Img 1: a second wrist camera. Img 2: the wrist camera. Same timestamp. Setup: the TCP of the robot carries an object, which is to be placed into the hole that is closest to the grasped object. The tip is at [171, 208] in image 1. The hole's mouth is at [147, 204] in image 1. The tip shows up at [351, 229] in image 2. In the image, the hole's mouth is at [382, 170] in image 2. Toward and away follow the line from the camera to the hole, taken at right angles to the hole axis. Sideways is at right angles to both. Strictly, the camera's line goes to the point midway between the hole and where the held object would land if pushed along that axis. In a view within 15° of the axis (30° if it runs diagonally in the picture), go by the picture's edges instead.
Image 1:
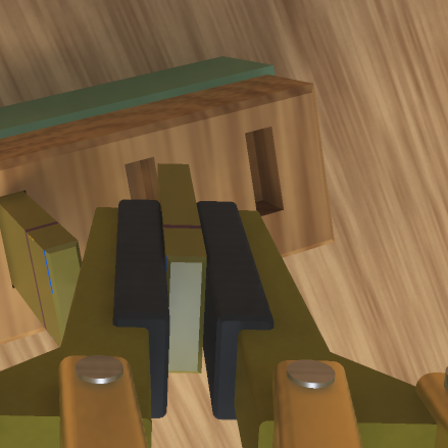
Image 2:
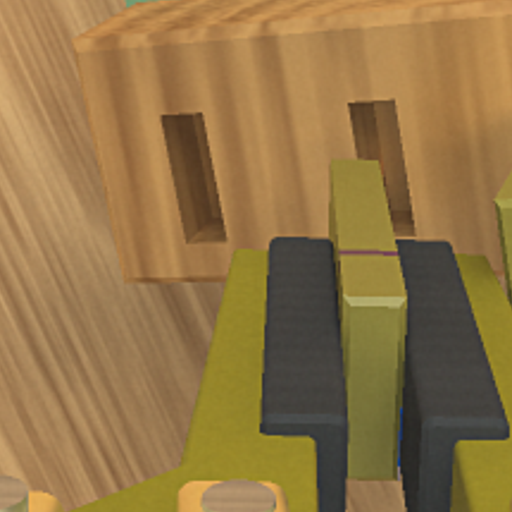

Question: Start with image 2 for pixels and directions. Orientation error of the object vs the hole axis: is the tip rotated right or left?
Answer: left
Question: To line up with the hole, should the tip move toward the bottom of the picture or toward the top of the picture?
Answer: up
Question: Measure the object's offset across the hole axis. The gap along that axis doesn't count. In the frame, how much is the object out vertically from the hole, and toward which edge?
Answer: 2.2 mm, toward the bottom edge
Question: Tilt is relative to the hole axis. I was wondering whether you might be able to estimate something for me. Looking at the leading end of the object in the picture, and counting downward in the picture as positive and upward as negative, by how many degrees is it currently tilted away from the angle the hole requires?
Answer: +5°
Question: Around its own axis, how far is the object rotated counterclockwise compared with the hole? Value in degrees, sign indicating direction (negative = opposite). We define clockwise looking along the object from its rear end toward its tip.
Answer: -11
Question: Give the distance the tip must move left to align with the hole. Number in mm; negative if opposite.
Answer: 0.4
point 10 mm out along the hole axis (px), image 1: [167, 217]
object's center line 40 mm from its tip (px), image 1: [183, 308]
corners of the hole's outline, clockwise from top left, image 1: [124, 164], [153, 156], [168, 243], [140, 251]
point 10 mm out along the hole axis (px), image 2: [356, 200]
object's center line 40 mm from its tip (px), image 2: [370, 380]
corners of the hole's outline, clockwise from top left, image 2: [347, 102], [394, 99], [416, 236], [370, 237]
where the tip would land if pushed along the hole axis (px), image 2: [384, 188]
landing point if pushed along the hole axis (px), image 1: [145, 192]
